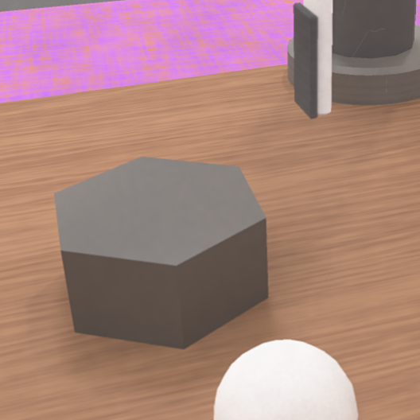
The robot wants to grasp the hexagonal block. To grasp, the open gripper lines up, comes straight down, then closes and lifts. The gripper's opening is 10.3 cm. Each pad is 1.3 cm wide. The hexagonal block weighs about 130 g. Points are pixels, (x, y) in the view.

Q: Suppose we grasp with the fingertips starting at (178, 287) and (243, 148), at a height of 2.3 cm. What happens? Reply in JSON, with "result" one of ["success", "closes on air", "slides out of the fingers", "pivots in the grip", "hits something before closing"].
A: {"result": "hits something before closing"}
